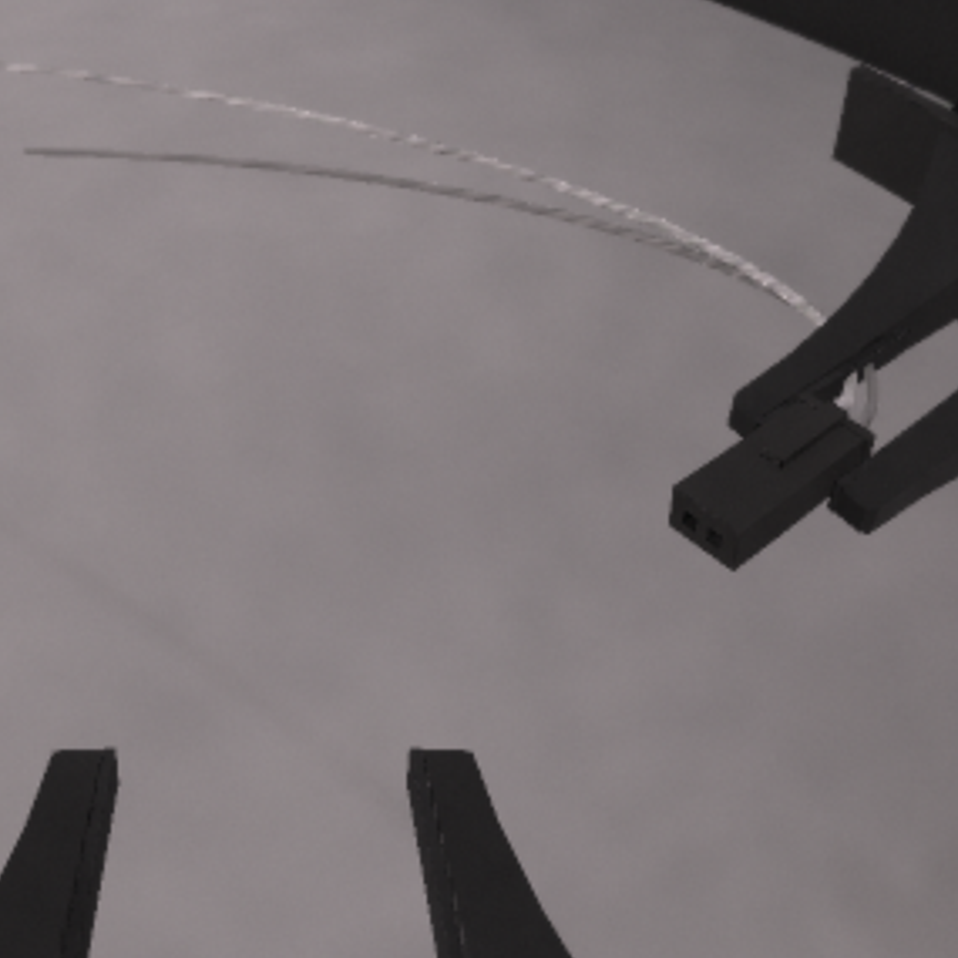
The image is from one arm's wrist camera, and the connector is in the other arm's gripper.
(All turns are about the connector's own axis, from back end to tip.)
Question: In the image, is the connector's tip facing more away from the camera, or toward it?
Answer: toward
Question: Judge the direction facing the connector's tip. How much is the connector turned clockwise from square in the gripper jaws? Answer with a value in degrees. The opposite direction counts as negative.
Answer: -6
